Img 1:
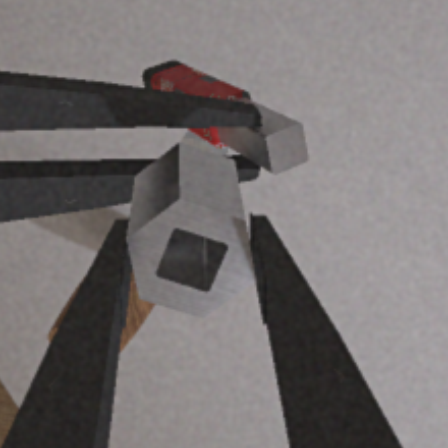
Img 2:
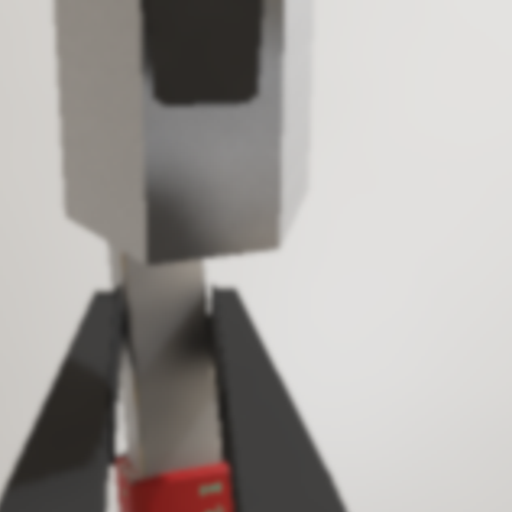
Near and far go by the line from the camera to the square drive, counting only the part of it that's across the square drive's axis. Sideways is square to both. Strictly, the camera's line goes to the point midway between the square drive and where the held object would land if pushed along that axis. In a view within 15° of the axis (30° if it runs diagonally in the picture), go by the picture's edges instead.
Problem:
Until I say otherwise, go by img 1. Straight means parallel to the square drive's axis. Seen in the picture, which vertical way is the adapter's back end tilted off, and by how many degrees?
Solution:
Down, 18°
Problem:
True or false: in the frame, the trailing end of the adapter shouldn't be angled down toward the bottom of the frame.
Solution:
True
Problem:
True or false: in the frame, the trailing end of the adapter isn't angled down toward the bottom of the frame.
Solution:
False
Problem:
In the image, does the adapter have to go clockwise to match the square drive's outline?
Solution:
No.
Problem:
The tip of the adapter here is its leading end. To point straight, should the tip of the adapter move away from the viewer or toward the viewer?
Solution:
toward
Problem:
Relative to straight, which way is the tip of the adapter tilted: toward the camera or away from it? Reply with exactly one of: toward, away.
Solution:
away
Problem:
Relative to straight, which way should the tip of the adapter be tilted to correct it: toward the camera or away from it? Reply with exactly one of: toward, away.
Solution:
toward
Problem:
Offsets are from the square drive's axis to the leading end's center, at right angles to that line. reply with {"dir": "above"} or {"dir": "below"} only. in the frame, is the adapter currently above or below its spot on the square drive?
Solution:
{"dir": "below"}
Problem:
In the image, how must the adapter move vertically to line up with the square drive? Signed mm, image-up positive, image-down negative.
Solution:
+25.4 mm
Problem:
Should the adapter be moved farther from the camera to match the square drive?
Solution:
Yes
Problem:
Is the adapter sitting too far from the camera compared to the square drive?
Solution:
No
